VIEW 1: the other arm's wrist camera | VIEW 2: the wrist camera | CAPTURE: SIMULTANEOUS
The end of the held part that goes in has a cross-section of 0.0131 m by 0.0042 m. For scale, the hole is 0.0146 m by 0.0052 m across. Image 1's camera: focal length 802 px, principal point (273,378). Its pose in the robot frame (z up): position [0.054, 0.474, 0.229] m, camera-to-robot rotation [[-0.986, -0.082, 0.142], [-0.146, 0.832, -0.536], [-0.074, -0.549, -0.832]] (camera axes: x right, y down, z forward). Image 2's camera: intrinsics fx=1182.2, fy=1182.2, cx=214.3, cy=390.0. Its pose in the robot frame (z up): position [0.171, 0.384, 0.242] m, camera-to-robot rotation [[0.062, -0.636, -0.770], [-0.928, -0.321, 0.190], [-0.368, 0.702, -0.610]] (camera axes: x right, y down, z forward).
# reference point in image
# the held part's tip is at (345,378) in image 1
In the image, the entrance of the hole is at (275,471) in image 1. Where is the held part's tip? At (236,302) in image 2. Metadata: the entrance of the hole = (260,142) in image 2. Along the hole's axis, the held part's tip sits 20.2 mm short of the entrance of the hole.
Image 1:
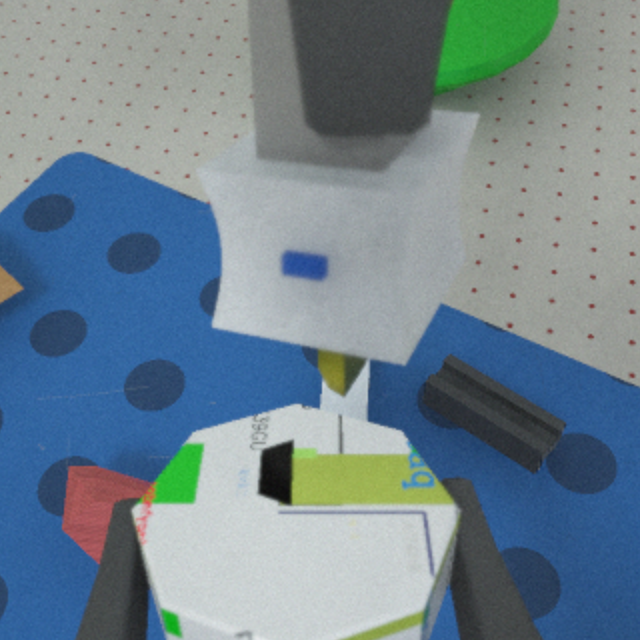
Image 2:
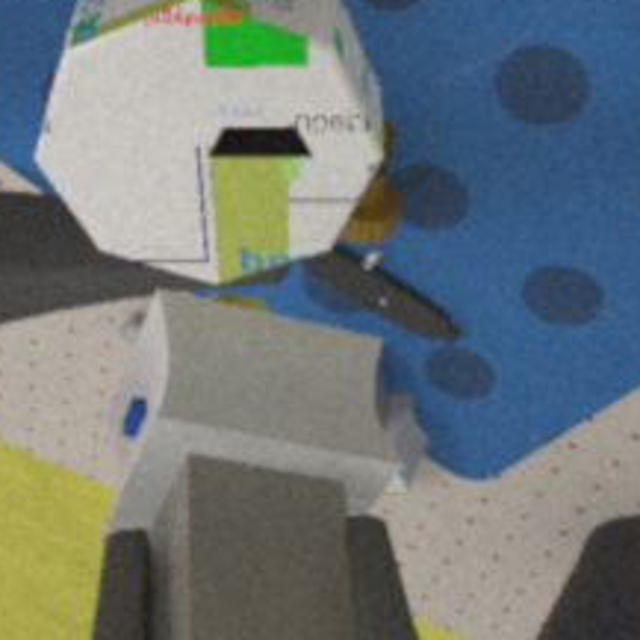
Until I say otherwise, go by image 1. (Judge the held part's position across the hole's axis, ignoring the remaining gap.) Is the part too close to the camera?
Yes.
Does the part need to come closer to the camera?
No.
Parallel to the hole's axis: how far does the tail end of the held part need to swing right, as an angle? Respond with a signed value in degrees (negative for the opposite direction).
0
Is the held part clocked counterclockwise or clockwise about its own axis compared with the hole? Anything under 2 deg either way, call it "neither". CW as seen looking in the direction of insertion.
Clockwise
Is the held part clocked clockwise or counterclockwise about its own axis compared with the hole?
Clockwise
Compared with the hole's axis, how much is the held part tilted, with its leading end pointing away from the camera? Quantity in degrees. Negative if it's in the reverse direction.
-5
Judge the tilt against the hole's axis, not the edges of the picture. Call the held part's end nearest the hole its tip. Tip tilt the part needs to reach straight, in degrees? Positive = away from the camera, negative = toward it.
+5°
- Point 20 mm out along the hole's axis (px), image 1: (269,368)
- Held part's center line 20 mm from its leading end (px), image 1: (346,241)
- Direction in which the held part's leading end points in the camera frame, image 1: [0.04, 0.83, 0.56]
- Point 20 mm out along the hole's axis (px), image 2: (254,241)
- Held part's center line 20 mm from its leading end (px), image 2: (241,420)
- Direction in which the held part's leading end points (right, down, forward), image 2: [-0.02, -0.75, 0.66]
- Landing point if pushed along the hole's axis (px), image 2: (242,202)
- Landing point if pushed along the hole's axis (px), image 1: (344,483)
